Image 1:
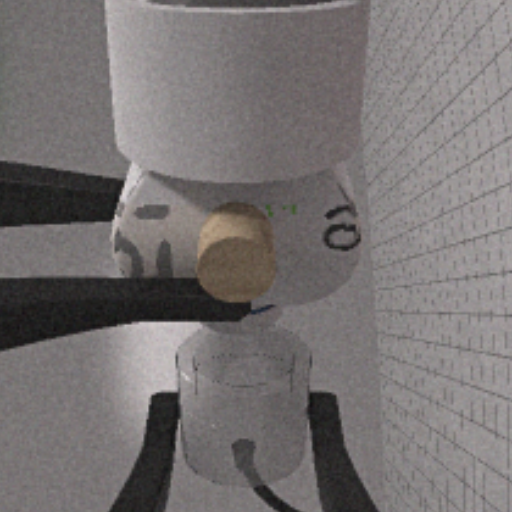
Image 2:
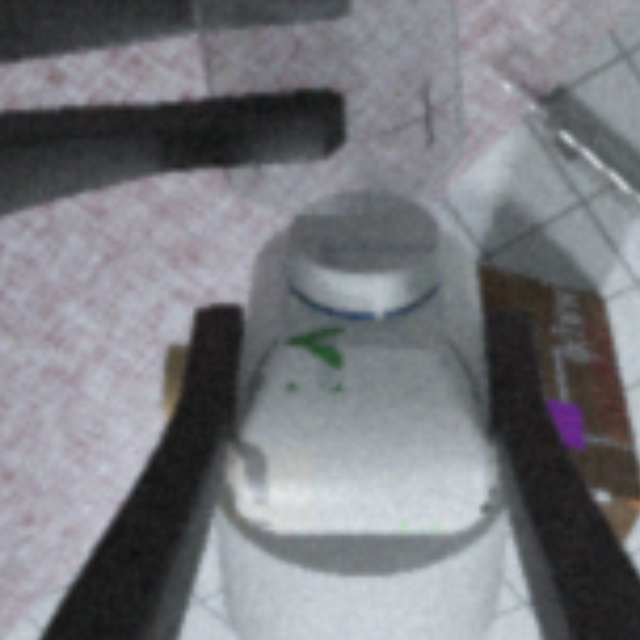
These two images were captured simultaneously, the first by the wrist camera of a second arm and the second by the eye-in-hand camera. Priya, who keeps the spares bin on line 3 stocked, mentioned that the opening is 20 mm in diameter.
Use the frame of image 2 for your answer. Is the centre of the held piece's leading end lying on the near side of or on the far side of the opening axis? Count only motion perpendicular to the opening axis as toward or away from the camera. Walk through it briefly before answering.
Image 2: tip at [364, 230], opening at [343, 150]
Image 1: tip at [237, 307], opening at [243, 354]
Let g be the gap along the axis, d the offset away from image 2's camera, and s the offset to the right in image 2
s ≈ 1.3 mm
In image 2 it looks 9.3 mm out along the axis: 0.87 g - 0.49 d = 9.3
In image 1 it looks -1.2 mm across the axis (right is positive): 1.0 d + 0.08 s = -1.2
Solving: g = 10.0 mm, d = -1.3 mm
So: Near side
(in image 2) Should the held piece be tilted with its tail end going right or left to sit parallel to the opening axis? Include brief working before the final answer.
Tip at [364, 230]
50 mm back along its center line: [361, 532]
If it were straight, that would be at [400, 532]
The difference has a component of 38.4 px left
At about 7.19 px/mm, that's 38.4 / 7.19 = 5.3 mm
Its tail end leans asin(5.3 / 50) = 6° that way, so its tip points right
So: Right
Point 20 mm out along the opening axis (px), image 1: [243, 264]
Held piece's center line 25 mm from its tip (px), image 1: [237, 191]
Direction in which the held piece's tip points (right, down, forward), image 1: [0.00, 0.74, 0.67]
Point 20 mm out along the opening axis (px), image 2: [360, 296]
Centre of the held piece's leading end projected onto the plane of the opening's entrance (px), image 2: [355, 154]
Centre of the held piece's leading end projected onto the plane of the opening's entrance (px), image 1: [237, 350]
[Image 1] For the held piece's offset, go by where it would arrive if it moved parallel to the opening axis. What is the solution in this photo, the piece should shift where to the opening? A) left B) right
B
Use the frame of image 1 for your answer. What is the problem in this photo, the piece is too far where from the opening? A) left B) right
A
